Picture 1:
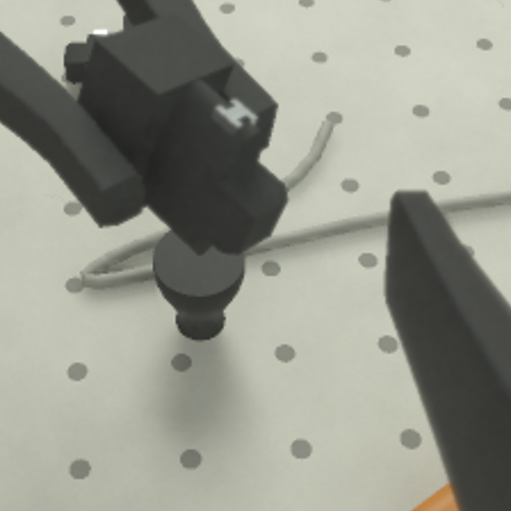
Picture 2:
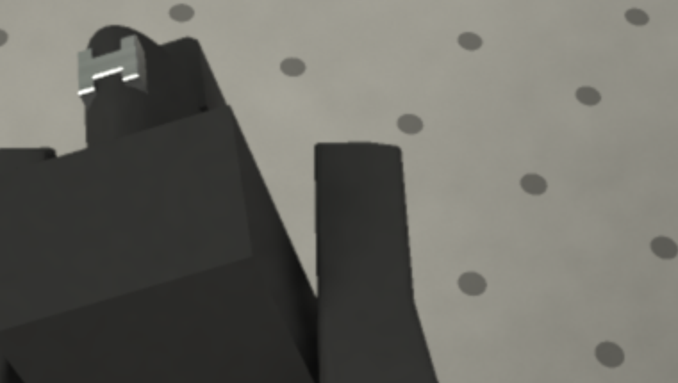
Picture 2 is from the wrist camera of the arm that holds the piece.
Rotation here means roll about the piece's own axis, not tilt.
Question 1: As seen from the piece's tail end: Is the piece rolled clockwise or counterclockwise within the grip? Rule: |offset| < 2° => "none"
counterclockwise
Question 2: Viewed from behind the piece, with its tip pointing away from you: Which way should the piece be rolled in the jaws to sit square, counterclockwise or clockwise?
clockwise
